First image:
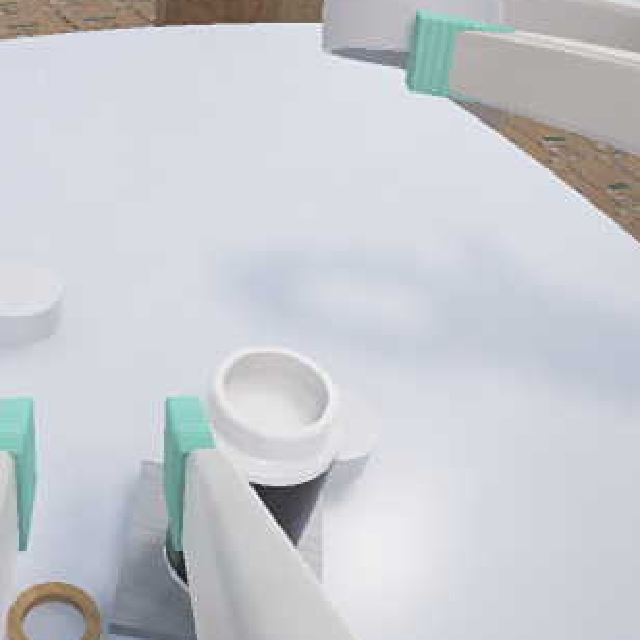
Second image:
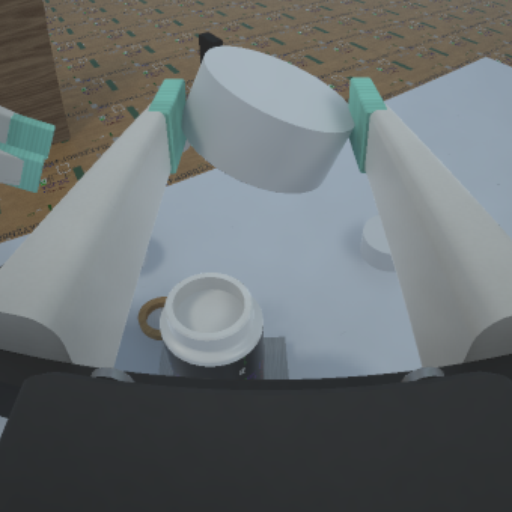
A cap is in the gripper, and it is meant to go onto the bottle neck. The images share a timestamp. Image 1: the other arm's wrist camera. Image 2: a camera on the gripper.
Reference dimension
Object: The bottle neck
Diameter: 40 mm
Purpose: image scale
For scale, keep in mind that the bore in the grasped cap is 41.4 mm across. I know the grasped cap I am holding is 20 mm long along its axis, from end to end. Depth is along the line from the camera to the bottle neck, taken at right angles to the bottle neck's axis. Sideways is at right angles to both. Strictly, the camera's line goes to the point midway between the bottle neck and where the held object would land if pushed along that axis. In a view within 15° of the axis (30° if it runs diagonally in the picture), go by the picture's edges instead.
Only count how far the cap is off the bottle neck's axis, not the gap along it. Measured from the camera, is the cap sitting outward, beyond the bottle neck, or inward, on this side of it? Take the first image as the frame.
Outward
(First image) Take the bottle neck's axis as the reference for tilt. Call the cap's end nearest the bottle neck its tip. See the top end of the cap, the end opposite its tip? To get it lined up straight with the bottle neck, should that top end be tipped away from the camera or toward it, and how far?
Toward the camera, 23 degrees.
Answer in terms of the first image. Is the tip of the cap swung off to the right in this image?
Yes.
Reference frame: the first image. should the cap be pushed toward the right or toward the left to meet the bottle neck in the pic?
toward the left
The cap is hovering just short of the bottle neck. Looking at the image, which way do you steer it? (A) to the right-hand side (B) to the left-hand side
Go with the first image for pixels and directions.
B
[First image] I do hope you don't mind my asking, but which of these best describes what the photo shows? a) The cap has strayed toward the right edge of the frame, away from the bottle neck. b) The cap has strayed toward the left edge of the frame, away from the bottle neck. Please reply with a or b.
a
